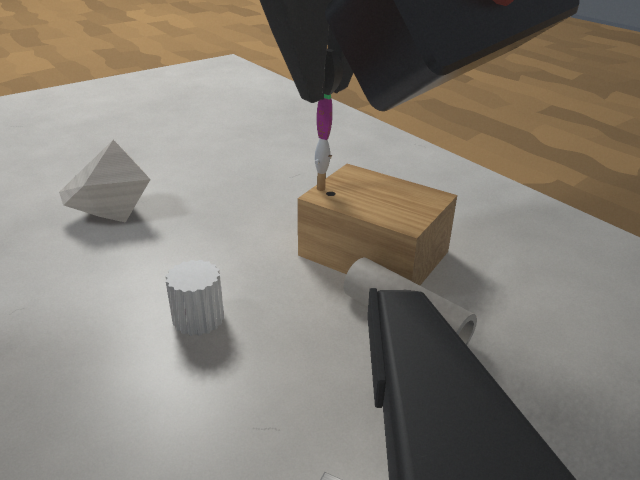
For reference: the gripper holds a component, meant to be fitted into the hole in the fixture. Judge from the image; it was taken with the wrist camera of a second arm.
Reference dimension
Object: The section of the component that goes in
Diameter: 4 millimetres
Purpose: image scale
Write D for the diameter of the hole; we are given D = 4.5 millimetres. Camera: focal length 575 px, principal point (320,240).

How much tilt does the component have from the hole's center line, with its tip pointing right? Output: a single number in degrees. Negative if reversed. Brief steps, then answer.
Tip at (320,188)
50 mm back along its center line: (326,84)
If it were straight, that would be at (322,83)
The difference has a component of 3.7 px right
At about 2.4 px/mm, that's 3.7 / 2.4 = 1.5 mm
Its rear end leans asin(1.5 / 50) = 2° that way, so its tip points left
Final answer: -2
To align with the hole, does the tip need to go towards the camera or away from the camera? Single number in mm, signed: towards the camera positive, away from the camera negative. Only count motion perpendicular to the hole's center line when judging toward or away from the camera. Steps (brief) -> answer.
Tip at (320,188), hole at (330,193)
Gap along the axis ≈ 0.2 mm
Pushed straight in, it lands at (320,189)
Its miss has a component of 4.2 px away from the camera
Scale that way ≈ 1.03 px/mm
Offset = 4.2 / 1.03 = 4.1 mm
Final answer: 4.1
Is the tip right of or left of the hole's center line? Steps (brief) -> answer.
Tip at (320,188), hole at (330,193)
Gap along the axis ≈ 0.2 mm
Pushed straight in, it lands at (320,189)
Its miss has a component of 10.0 px left
Scale that way ≈ 2.16 px/mm
Offset = 10.0 / 2.16 = 4.6 mm
Final answer: left
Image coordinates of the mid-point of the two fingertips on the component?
(324,94)
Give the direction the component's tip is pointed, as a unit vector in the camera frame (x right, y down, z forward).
[-0.04, 0.82, 0.57]
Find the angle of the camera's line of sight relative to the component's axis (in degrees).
60
